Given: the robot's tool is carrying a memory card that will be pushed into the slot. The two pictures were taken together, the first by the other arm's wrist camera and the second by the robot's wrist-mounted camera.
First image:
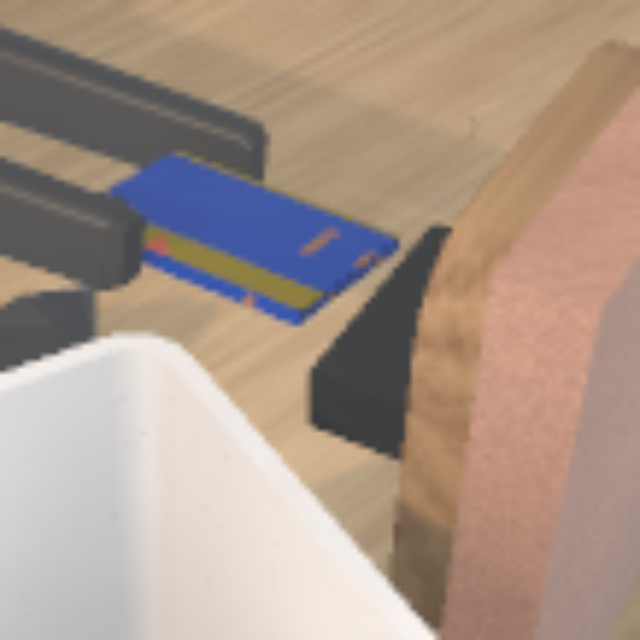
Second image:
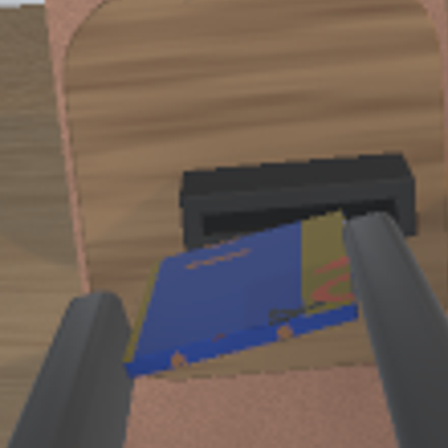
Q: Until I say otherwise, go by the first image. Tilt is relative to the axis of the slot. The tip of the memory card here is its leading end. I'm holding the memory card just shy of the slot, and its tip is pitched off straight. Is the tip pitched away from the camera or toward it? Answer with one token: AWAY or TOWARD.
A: TOWARD
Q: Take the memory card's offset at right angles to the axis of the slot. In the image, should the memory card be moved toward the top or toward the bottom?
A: Bottom
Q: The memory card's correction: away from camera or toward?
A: Toward the camera.
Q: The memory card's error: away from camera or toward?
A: Away from the camera.
